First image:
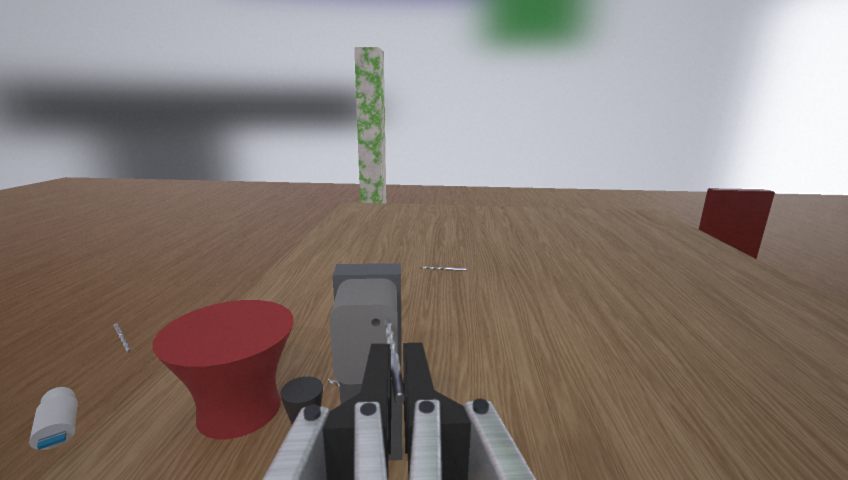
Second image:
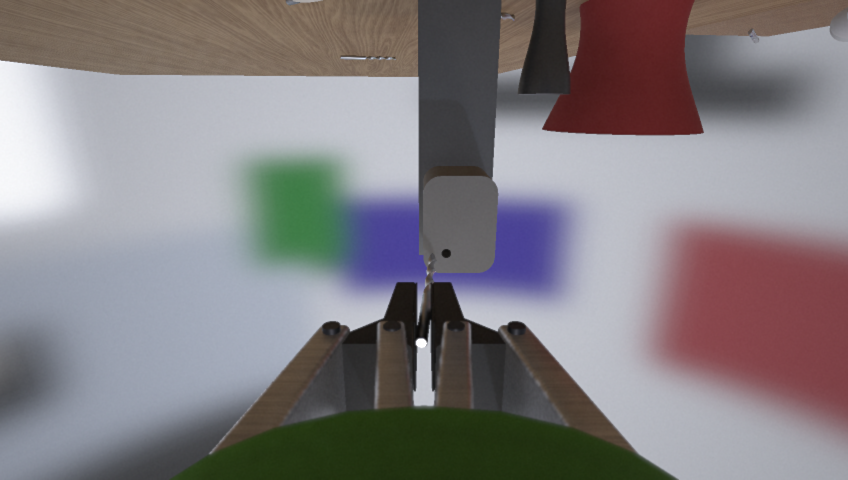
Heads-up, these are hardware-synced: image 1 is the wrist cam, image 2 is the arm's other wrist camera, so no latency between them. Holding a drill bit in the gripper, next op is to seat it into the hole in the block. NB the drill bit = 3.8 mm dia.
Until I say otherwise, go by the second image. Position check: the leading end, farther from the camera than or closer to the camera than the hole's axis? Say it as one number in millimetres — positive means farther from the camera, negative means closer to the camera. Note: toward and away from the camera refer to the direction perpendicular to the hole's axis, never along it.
0.6
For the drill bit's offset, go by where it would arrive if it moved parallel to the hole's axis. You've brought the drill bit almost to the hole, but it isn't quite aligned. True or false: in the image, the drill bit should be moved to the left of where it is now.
False
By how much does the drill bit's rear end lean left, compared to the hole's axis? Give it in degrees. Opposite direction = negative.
5
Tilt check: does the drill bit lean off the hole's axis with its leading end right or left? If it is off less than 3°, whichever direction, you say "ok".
Right
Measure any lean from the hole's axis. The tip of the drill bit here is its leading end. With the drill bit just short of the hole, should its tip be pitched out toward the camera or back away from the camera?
Back away from the camera
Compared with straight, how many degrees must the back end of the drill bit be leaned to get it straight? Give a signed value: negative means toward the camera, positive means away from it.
-4°
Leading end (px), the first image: [387, 320]
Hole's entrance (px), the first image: [375, 322]
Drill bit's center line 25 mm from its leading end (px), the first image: [391, 346]
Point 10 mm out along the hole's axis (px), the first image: [374, 333]
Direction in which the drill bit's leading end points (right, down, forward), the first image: [-0.15, -0.23, 0.96]
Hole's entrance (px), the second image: [446, 253]
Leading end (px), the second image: [433, 256]
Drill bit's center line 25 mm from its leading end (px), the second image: [429, 284]
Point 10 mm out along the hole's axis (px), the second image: [447, 261]
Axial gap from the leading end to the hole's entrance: 0.8 mm
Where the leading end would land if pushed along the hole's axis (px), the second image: [433, 256]
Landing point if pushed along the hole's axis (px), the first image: [387, 319]
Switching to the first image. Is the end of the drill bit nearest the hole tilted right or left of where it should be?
left
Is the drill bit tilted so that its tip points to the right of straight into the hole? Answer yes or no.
no
